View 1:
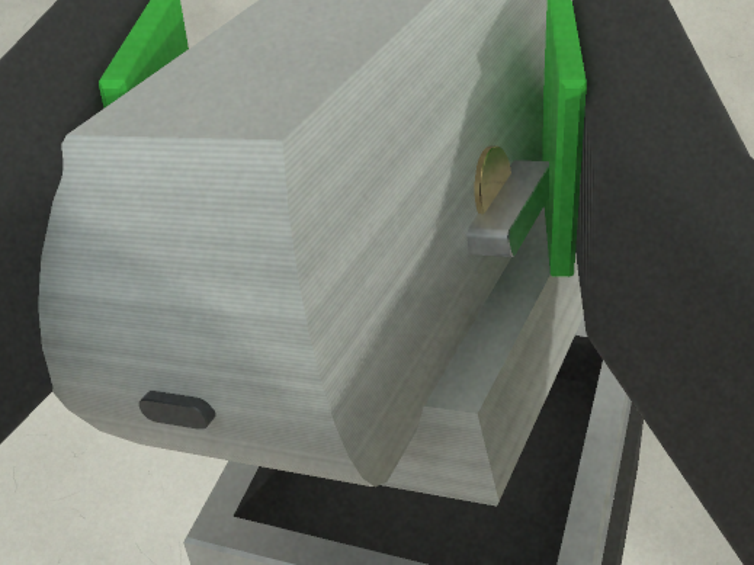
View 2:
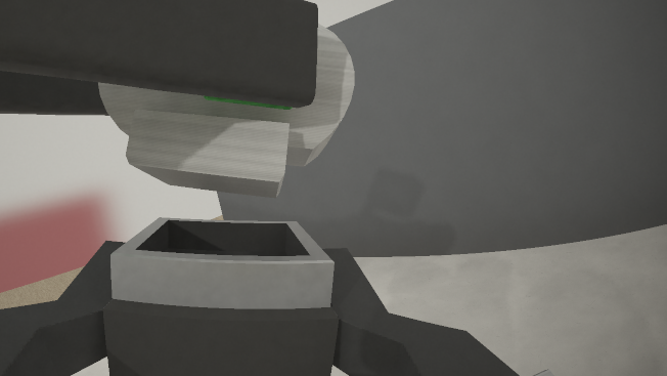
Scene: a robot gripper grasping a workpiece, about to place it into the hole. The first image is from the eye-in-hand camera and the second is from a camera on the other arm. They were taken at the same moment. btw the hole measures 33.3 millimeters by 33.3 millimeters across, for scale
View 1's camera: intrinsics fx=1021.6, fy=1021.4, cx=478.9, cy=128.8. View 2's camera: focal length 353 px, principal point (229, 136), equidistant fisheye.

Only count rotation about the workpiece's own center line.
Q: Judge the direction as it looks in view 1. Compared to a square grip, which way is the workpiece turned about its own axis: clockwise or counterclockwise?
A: clockwise
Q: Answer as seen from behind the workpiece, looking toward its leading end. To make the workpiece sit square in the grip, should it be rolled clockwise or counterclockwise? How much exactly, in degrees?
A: counterclockwise, 22 degrees
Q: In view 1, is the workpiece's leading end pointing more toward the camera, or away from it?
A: away
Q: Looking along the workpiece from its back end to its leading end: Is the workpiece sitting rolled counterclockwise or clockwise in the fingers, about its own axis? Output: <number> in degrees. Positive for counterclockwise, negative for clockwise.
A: -22
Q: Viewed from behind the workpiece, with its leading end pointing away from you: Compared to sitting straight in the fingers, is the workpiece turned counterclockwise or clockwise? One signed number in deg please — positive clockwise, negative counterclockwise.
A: 22
